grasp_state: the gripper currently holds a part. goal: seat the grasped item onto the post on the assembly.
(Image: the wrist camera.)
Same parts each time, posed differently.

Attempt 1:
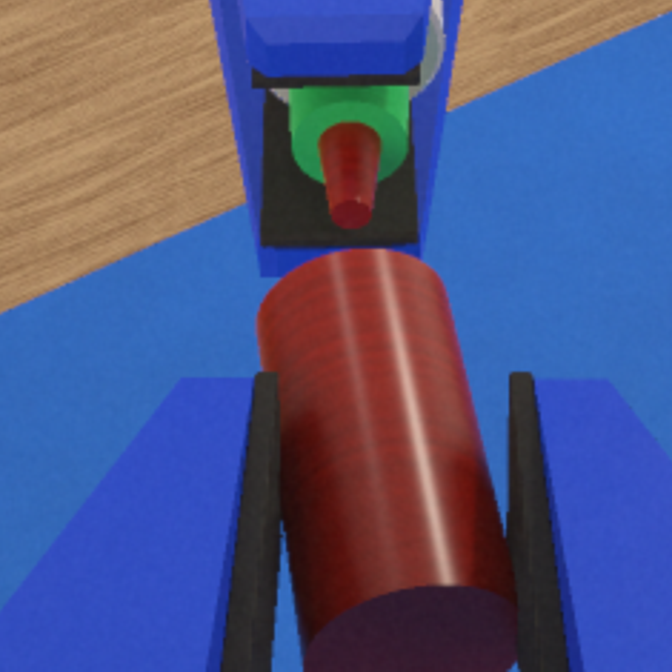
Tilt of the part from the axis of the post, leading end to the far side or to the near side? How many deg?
2.5° to the near side

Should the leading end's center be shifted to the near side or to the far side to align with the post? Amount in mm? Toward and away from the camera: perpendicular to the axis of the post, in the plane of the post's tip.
2 mm to the near side

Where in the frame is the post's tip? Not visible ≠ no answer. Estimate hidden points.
(351, 214)

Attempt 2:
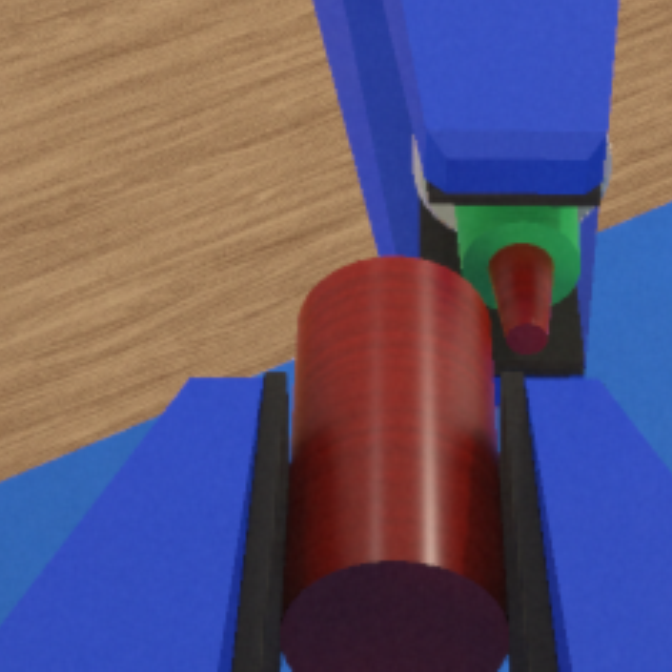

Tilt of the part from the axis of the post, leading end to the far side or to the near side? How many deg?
0.0°

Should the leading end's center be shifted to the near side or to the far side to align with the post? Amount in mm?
2 mm to the far side

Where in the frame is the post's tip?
(527, 339)
